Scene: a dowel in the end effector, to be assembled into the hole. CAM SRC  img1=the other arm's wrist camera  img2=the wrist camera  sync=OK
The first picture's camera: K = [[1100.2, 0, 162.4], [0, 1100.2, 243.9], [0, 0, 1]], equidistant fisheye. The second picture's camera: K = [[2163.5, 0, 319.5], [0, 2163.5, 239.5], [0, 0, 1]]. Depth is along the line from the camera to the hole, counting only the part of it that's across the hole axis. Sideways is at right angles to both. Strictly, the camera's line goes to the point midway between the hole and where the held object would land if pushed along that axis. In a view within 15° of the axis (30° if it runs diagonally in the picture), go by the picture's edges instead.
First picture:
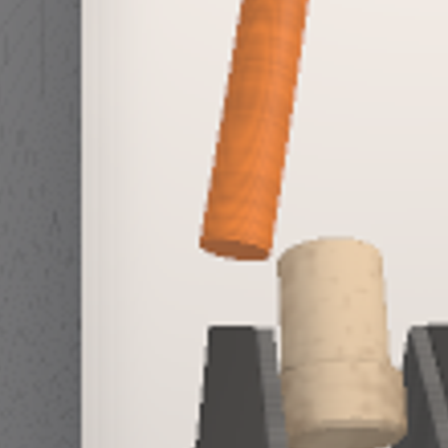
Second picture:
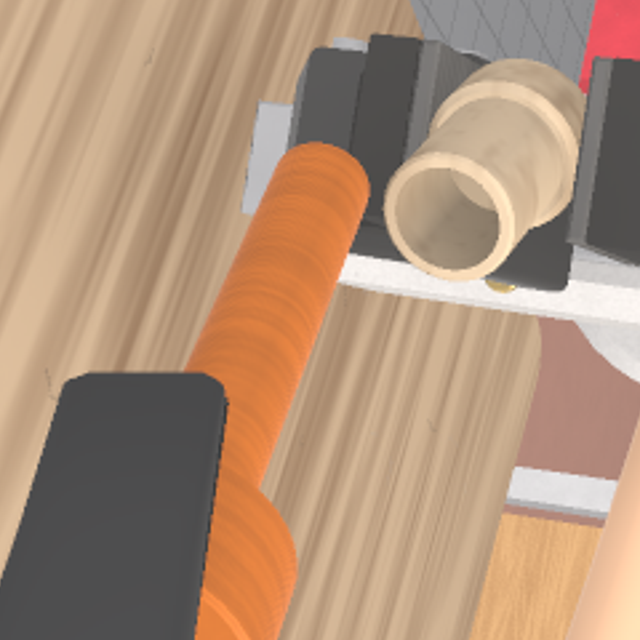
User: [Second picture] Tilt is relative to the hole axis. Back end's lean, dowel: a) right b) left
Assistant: a

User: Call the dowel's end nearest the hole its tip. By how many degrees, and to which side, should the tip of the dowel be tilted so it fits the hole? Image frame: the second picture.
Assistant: 13° to the right

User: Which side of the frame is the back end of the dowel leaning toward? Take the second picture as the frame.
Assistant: Right

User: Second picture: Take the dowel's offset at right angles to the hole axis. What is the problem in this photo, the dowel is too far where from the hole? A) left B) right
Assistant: A

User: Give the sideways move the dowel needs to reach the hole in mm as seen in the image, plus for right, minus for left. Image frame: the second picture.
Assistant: +11.2 mm
